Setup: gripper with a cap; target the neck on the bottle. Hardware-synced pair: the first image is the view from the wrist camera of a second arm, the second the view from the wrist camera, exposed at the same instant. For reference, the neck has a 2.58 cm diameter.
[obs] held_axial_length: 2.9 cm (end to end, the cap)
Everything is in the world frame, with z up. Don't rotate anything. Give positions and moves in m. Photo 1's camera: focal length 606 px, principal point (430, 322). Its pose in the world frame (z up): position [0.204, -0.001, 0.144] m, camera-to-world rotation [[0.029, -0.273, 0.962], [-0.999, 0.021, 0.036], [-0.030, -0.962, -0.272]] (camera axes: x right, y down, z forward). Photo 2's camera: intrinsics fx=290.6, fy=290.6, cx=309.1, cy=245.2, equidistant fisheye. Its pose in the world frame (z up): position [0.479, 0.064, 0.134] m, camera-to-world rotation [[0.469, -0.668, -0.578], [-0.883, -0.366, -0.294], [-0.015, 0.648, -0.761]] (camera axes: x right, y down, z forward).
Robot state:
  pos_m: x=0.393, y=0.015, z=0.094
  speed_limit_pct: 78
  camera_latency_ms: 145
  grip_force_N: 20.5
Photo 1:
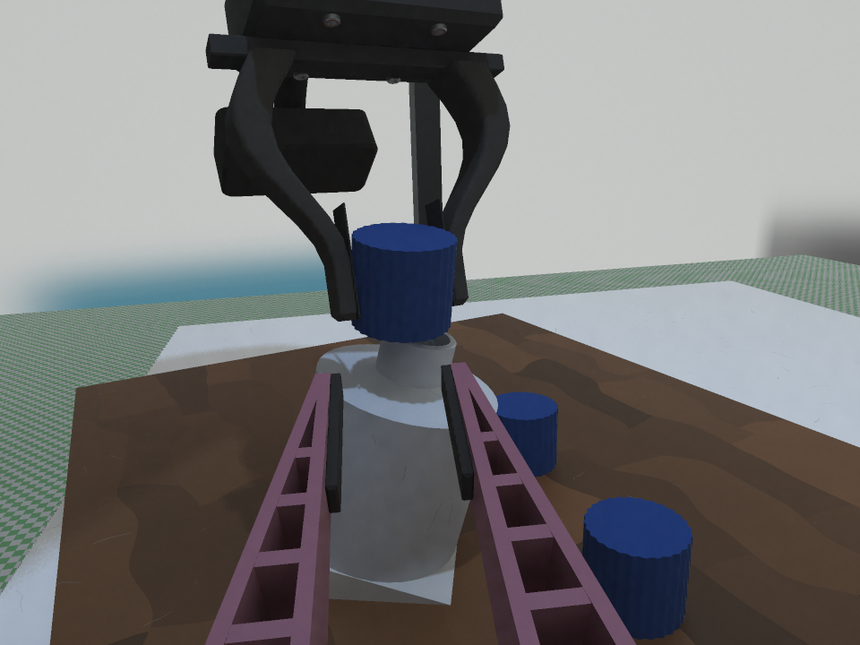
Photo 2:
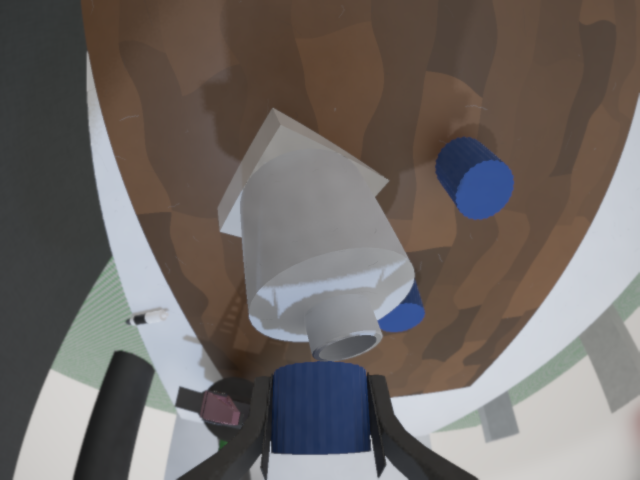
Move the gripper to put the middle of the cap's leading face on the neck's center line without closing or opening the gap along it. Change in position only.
x=0.010, y=-0.007, z=-0.002
